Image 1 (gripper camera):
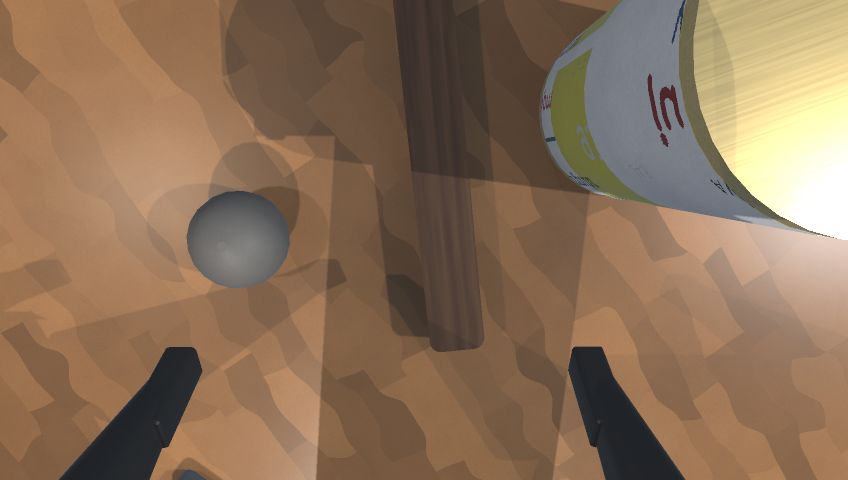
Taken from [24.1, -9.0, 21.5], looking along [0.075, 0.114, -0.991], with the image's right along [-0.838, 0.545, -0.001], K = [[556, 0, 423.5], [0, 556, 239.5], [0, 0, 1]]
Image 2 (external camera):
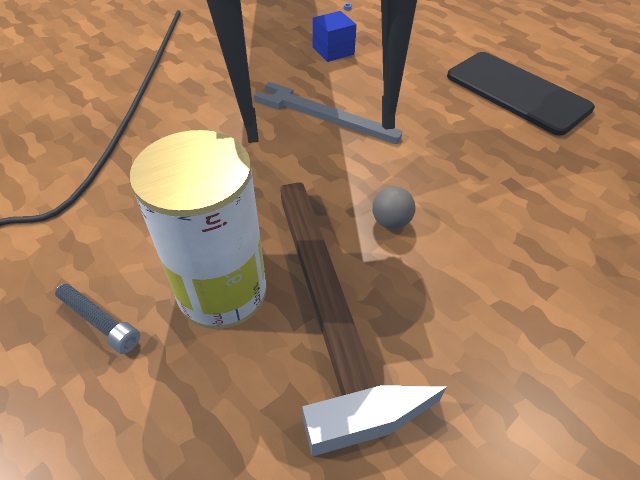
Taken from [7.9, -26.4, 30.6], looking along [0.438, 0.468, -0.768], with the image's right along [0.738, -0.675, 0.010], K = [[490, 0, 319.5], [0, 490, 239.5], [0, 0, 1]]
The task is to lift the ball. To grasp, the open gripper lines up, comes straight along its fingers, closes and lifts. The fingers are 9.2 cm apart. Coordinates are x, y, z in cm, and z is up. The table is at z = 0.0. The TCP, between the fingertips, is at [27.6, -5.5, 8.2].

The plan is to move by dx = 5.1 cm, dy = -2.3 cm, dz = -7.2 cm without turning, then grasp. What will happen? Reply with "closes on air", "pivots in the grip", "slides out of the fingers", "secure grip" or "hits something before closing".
closes on air

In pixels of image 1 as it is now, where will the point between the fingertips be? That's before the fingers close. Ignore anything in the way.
[253, 313]

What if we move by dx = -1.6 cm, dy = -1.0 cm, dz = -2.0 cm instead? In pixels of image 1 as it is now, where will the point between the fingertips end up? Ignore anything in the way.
[418, 276]

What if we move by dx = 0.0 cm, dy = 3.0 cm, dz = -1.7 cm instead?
[446, 422]

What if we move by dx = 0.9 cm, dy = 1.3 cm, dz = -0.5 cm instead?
[386, 410]

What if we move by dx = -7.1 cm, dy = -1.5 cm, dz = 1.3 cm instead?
[617, 150]

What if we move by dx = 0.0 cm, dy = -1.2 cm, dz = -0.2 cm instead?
[359, 317]

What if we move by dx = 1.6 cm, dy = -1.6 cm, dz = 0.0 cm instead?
[297, 341]
